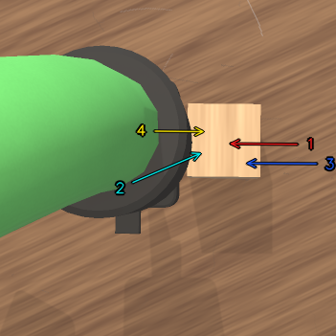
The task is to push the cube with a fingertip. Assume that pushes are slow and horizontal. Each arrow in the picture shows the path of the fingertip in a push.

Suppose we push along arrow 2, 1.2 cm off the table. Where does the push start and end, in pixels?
From (132, 182) to (199, 153)

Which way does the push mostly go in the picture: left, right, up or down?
right

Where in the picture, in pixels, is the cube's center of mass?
(223, 142)

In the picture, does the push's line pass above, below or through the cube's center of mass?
Through it

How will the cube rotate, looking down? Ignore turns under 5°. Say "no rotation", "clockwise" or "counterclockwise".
no rotation
